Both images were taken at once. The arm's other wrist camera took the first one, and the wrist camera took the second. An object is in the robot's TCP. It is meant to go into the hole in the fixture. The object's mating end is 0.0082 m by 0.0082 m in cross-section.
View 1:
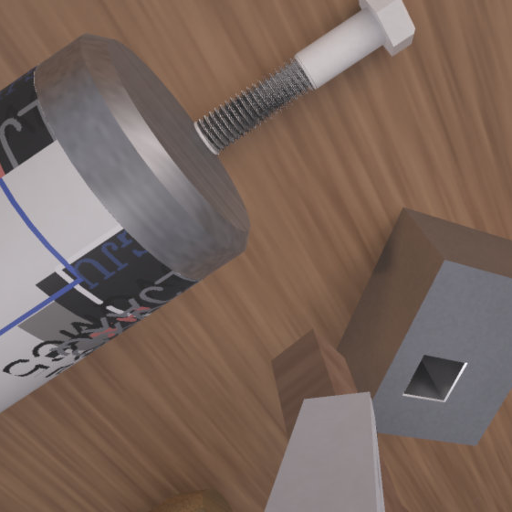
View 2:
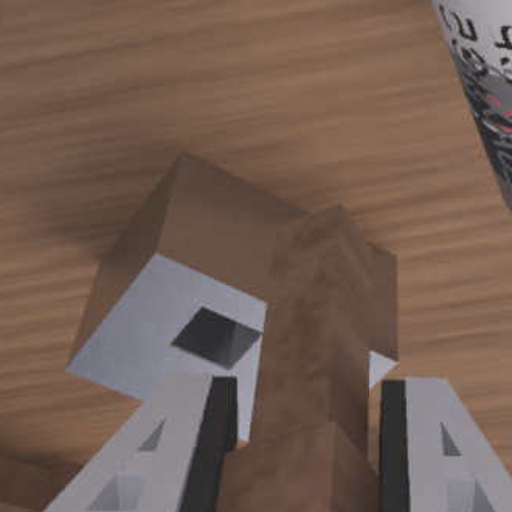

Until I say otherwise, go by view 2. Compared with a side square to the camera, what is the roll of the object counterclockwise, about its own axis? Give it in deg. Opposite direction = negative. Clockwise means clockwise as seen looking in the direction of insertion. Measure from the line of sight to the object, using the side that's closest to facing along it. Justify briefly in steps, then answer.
Across its leading end, its midline runs from [294, 247] to [357, 225]
Square to the camera, that would run from [290, 234] to [360, 239]
So it's rolled about 30° counterclockwise
Final answer: 30

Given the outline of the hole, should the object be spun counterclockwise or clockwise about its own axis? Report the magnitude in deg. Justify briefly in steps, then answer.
Across its leading end, its midline runs from [294, 247] to [357, 225]
Matched to the hole, that would run from [306, 257] to [345, 215]
So it's rolled about 31° clockwise
Final answer: counterclockwise, 31°

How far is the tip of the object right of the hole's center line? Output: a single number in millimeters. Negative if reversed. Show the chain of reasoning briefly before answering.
Leading end at [325, 236], hole at [215, 339]
Gap along the axis ≈ 2.1 mm
Pushed straight in, it lands at [326, 224]
Its miss has a component of 94.4 px right
Scale that way ≈ 8.18 px/mm
Offset = 94.4 / 8.18 = 11.5 mm
Final answer: 11.5

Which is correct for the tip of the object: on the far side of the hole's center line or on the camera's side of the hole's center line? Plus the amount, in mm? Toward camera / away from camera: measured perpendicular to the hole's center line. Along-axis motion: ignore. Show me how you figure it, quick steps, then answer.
View 2: leading end at [325, 236], hole at [215, 339]
View 1: leading end at [308, 358], hole at [434, 379]
Let g be the gap along the axis, d the offset away from view 2's camera, and s the offset to the right in view 2
s ≈ 11.5 mm
In view 2 it looks -13.3 mm out along the axis: 0.76 g + 0.65 d - 0.04 s = -13.3
In view 1 it looks -15.5 mm across the axis (right is positive): 0.91 d + 0.41 s = -15.5
Solving: g = 2.1 mm, d = -22.2 mm
Final answer: camera's side, 22.2 mm

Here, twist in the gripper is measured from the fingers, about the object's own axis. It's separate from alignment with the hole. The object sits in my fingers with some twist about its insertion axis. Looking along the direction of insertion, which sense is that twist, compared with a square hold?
Counterclockwise

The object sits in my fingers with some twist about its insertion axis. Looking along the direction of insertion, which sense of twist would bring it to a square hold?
Clockwise
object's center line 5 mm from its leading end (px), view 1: [314, 379]
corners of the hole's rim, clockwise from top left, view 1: [424, 355], [465, 363], [444, 401], [403, 394]
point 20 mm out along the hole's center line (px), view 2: [191, 473]
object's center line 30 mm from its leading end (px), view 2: [308, 456]
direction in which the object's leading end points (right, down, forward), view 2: [-0.03, -0.61, 0.79]
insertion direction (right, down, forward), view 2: [-0.03, -0.61, 0.79]
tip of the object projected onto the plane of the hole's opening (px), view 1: [305, 350]

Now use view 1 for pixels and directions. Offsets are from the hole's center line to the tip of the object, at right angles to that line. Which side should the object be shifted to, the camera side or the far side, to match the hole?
The far side, 17.7 mm.

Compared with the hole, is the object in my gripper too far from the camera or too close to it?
It's too close to the camera.
